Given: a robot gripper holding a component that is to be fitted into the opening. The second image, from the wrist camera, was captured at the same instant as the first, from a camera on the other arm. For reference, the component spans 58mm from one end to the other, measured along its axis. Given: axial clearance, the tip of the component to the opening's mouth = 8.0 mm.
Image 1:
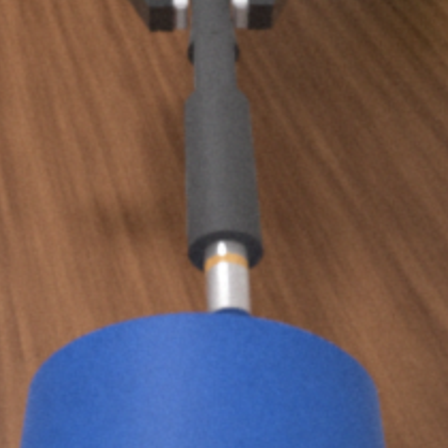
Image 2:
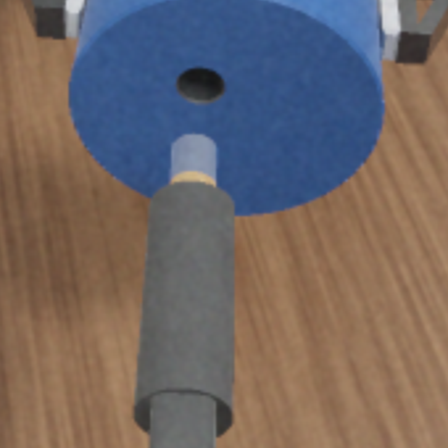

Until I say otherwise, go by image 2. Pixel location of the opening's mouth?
[200, 86]
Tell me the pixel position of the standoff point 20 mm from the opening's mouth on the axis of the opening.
[186, 236]
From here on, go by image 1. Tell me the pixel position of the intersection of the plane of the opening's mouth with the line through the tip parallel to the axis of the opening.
[230, 393]
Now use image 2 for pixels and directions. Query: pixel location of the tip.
[194, 148]
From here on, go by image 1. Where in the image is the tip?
[229, 318]
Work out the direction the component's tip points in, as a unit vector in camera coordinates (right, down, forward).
[0.02, 0.65, -0.76]
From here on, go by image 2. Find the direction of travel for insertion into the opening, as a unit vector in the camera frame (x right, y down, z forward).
[0.10, -0.63, 0.77]
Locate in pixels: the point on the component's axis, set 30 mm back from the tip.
[183, 421]
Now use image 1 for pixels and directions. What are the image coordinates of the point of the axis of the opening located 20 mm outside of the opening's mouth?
[227, 215]
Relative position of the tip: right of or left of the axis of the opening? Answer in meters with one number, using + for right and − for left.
0.000
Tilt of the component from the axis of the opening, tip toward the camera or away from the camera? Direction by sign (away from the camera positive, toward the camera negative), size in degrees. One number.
0
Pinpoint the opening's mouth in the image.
[230, 387]
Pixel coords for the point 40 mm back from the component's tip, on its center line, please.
[213, 51]
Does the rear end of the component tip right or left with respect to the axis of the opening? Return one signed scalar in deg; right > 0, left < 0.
-2
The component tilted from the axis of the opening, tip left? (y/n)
no
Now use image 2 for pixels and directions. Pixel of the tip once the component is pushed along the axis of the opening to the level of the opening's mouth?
[199, 93]
